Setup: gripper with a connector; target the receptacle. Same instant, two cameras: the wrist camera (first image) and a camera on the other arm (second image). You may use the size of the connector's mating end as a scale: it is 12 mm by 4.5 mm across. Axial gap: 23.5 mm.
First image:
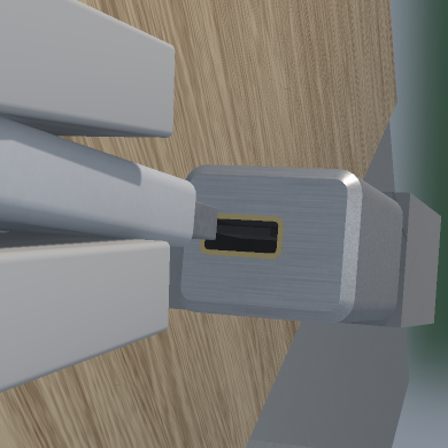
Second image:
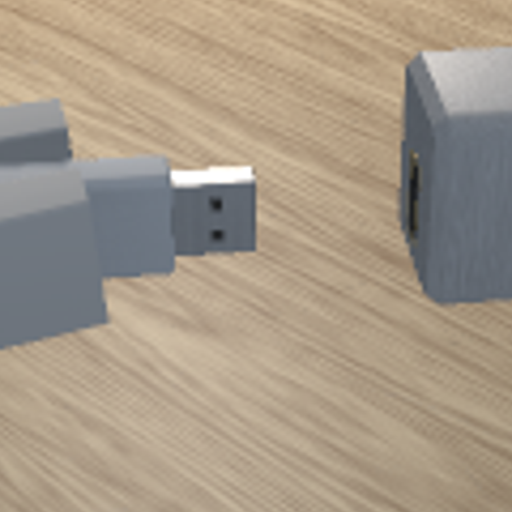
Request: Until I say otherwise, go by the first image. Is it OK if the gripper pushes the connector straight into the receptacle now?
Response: Yes. It's lined up and straight, so guide it straight in.
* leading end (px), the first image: (177, 221)
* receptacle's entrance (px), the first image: (241, 235)
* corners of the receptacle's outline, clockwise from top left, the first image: (206, 217), (278, 221), (276, 253), (204, 249)
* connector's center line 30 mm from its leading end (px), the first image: (47, 192)
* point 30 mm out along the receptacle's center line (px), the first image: (155, 216)
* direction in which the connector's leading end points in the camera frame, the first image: [0.25, 0.07, 0.97]
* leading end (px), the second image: (254, 209)
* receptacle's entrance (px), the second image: (413, 198)
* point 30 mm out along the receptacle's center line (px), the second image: (209, 211)
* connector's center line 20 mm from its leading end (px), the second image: (115, 218)
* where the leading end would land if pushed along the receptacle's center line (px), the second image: (413, 198)
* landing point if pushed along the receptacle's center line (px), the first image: (240, 235)
